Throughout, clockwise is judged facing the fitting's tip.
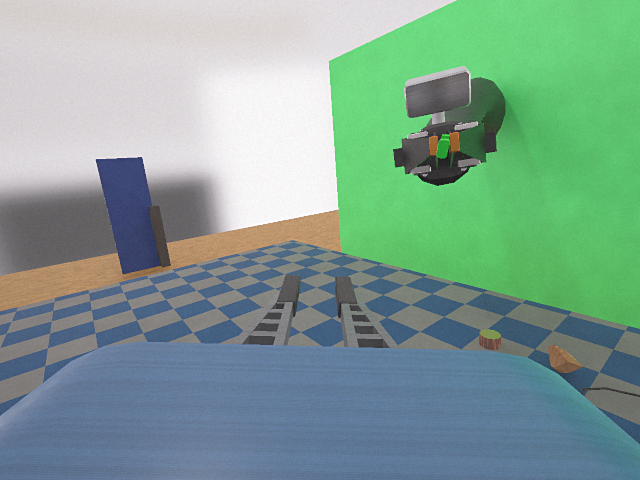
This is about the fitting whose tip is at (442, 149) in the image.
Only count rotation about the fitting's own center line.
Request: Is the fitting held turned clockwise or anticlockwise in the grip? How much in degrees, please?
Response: clockwise, 16°
